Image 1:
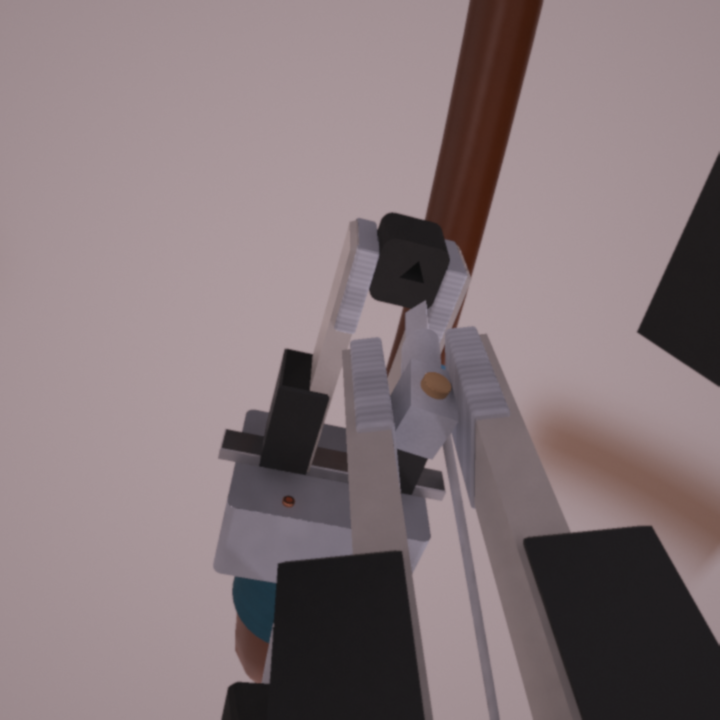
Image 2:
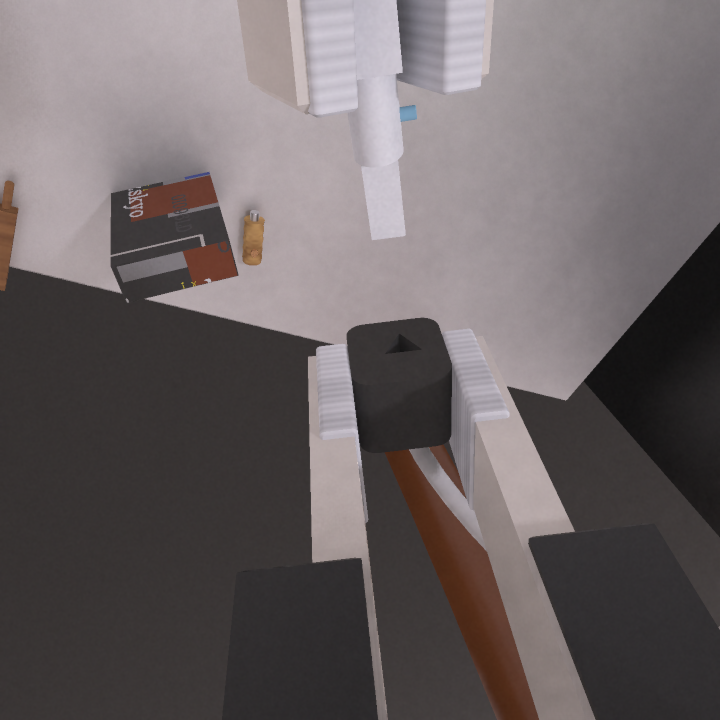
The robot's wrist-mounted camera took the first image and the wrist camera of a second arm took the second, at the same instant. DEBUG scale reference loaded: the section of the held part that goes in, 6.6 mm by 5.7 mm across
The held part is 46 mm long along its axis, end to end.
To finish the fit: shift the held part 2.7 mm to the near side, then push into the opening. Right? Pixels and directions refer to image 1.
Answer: Not yet. That move goes the wrong way. Tilt the held part's rear end 5 degrees right, pivoting on its tip. Roll it 5 degrees counterclockwise, as seen from its rear end. Shift the held part 2.7 mm to the far side. Then guide it straight in.
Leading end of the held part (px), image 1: (419, 310)
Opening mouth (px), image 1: (414, 274)
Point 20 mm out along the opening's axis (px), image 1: (419, 308)
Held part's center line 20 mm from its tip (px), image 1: (420, 356)
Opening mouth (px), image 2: (402, 345)
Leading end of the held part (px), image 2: (388, 233)
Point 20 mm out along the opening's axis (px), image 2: (397, 264)
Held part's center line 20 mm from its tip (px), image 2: (375, 132)
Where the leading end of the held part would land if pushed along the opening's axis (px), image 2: (394, 339)
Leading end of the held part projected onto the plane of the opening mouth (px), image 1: (412, 266)
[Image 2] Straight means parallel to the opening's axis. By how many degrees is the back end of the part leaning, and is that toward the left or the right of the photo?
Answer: 3°, toward the left.
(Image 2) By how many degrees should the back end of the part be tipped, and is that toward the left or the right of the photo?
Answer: 3°, toward the right.
